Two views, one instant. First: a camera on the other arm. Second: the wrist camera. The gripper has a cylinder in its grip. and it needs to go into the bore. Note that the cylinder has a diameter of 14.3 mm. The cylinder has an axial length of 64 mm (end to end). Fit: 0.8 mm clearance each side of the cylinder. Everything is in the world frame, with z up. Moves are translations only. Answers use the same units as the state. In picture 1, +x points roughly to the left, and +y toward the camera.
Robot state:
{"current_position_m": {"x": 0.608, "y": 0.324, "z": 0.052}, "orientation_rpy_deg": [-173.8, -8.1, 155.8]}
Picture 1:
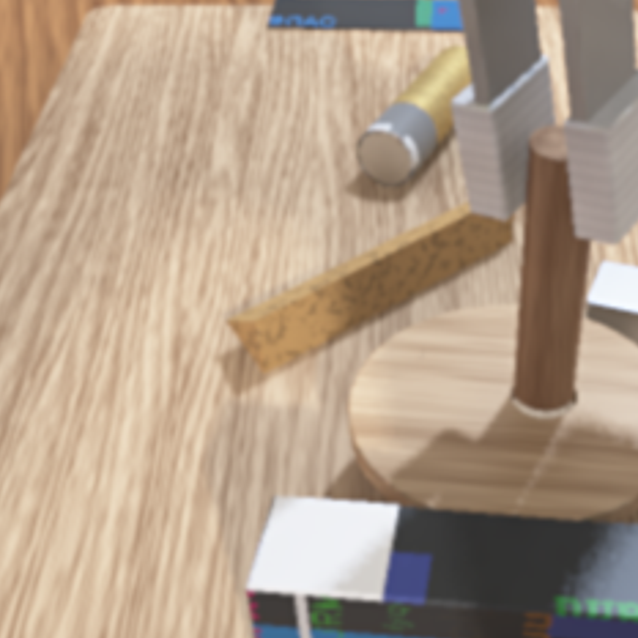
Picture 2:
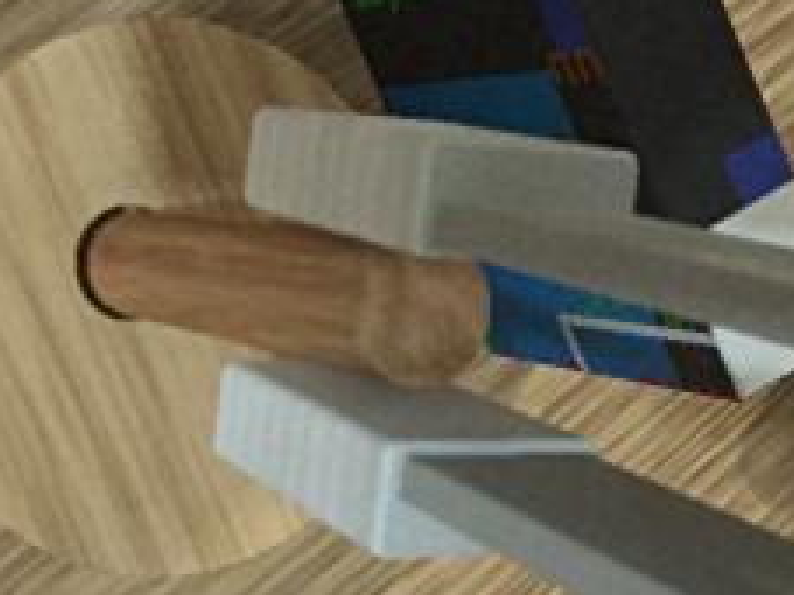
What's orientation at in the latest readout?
[-173.8, -8.1, 155.8]

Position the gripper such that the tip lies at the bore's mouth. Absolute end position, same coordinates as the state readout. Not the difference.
{"x": 0.608, "y": 0.324, "z": 0.050}
